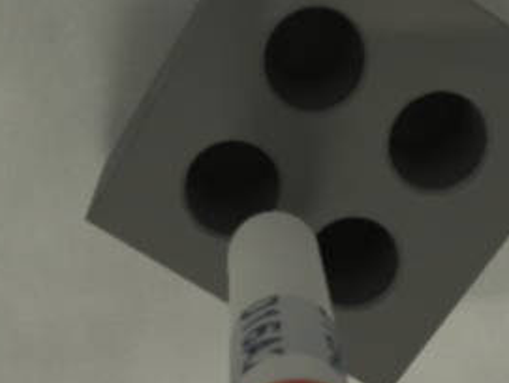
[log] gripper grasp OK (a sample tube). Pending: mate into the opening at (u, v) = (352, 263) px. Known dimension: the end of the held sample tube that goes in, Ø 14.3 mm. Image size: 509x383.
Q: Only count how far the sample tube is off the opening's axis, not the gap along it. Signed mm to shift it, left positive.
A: -12.3 mm

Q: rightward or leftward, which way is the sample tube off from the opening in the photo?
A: leftward

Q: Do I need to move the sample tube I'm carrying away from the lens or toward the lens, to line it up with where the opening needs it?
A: I need to move it away from the lens.

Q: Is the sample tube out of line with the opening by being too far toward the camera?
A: Yes

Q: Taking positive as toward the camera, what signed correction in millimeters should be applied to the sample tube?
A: -8.2 mm
